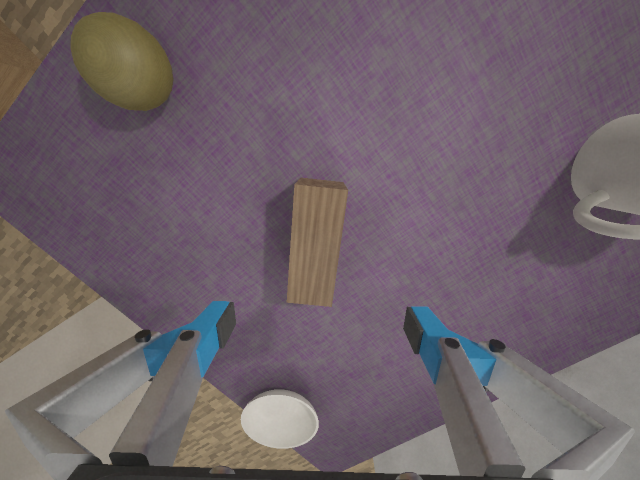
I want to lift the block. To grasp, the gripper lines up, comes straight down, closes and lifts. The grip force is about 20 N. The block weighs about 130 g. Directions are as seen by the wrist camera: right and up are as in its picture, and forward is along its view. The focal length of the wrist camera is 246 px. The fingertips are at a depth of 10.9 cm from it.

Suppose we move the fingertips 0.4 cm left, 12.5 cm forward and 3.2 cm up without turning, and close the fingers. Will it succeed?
Yes

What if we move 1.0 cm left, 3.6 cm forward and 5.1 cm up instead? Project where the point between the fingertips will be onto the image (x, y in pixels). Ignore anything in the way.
[302, 209]

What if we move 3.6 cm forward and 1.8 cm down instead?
[319, 326]

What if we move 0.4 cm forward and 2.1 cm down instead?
[319, 358]

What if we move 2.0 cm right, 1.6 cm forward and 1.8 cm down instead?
[359, 340]
